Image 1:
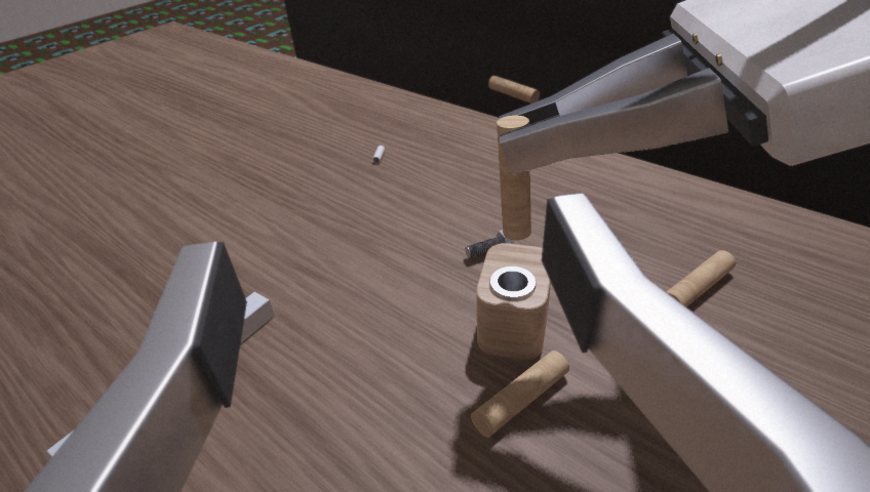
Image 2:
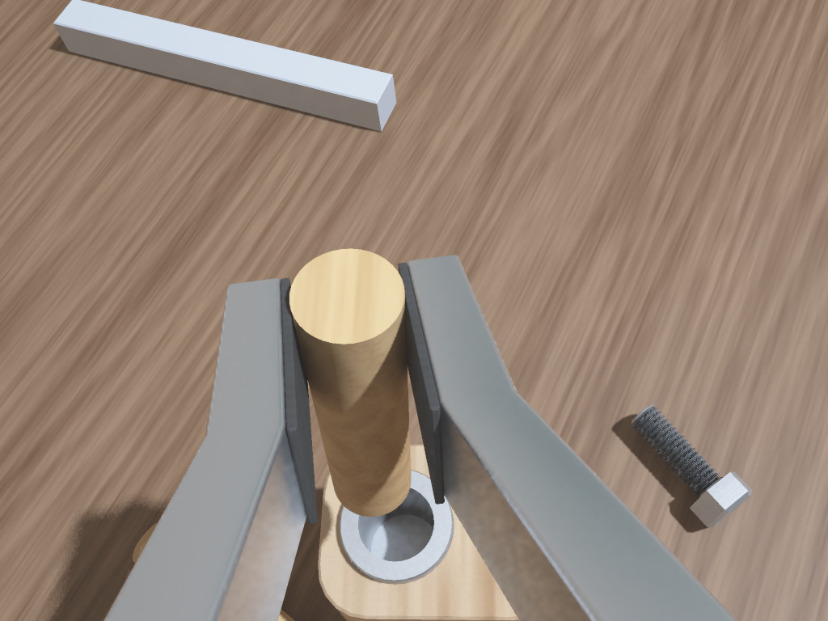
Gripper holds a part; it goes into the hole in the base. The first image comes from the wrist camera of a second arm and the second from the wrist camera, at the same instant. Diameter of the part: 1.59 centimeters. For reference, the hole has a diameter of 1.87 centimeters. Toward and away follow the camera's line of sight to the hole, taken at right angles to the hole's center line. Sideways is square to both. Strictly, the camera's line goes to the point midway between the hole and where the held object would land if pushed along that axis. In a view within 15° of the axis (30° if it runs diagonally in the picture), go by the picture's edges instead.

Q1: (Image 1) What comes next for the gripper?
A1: Tilt the part's top 4 degrees right and 4 degrees closer to the camera, pivoting on its lower end. Shift the part 1.3 mm left and 1.3 mm farther from the camera. Then guide it straight in.
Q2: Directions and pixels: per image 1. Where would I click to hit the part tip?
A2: [517, 232]
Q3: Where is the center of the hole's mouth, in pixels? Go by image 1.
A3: [512, 281]
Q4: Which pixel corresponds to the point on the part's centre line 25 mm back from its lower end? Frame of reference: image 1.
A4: [515, 193]
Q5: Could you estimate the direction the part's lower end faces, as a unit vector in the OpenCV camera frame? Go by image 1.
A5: [0.12, 0.82, 0.56]
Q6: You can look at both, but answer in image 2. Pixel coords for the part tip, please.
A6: [372, 478]
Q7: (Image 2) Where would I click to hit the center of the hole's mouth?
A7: [396, 522]
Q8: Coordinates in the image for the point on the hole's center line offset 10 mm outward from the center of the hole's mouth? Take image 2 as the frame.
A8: [392, 511]
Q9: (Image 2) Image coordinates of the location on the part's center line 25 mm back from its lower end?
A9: [364, 425]
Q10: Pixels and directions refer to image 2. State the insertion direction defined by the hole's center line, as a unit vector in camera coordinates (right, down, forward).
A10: [0.08, 0.49, 0.87]
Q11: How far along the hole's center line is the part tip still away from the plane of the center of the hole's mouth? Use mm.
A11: 38.8 mm
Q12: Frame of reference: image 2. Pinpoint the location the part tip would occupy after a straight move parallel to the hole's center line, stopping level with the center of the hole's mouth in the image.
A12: [391, 528]
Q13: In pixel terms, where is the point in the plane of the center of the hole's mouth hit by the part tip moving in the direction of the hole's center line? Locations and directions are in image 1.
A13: [514, 282]
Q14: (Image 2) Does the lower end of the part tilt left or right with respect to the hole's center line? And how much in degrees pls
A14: 5 degrees left
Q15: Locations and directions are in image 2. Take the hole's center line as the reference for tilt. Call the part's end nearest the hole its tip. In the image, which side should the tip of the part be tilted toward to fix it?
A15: Right
